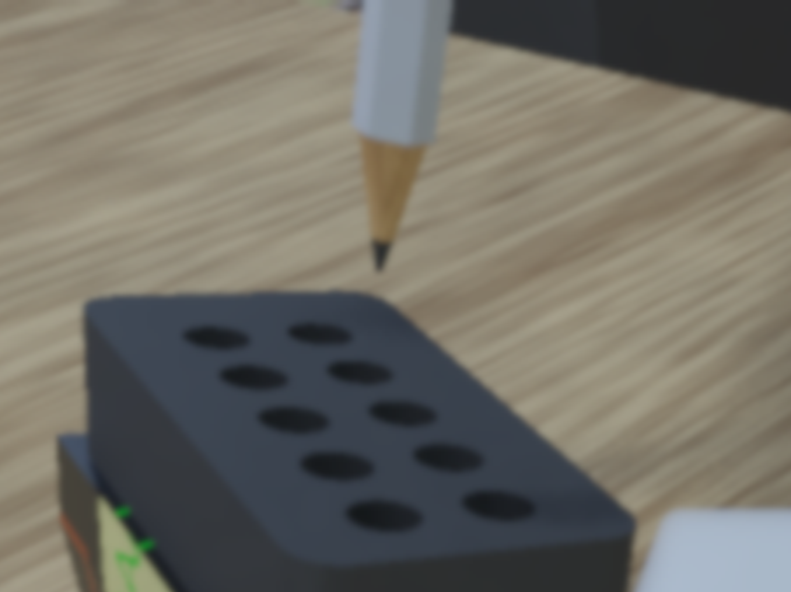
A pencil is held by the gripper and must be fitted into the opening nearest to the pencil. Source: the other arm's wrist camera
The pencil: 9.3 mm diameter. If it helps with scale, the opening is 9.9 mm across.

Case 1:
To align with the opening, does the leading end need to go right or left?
Right

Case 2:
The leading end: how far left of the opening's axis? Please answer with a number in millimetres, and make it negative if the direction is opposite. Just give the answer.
2.1

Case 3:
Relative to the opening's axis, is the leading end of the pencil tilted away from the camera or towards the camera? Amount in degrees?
Towards, 1°

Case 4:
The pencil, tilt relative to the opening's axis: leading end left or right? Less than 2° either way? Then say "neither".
Left

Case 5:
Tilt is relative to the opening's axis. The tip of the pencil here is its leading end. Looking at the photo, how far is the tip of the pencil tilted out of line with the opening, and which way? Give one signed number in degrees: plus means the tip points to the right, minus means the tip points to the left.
-3°
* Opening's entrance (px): [384, 515]
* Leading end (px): [378, 271]
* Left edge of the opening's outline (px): [344, 512]
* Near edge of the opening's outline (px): [383, 532]
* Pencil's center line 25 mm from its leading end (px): [402, 49]
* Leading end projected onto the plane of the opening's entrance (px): [367, 521]
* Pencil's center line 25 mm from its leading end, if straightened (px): [389, 47]
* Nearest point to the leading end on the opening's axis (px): [397, 267]
